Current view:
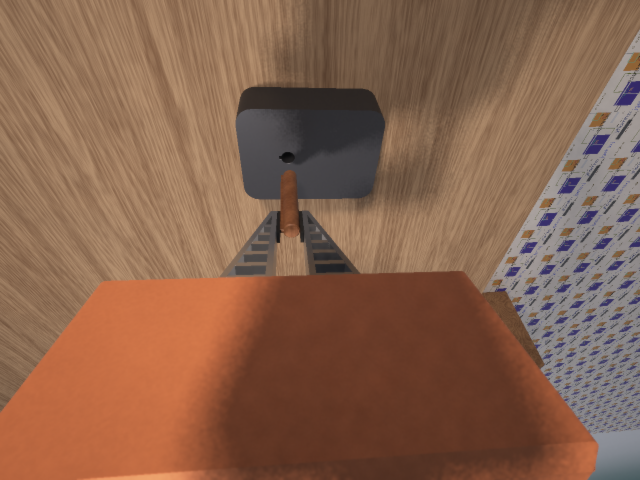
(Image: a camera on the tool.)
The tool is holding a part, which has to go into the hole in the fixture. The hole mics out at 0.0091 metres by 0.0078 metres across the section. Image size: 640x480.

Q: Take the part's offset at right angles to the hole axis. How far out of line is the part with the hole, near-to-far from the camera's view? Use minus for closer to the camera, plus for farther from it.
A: +1.9 mm
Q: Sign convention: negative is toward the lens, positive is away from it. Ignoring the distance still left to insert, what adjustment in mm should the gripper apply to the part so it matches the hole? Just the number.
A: -1.9
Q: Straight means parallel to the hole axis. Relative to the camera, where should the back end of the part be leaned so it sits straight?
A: Away from the camera
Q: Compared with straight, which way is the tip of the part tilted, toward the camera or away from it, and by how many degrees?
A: Away from the camera, 9°
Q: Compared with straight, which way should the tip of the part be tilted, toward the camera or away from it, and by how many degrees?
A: Toward the camera, 9°
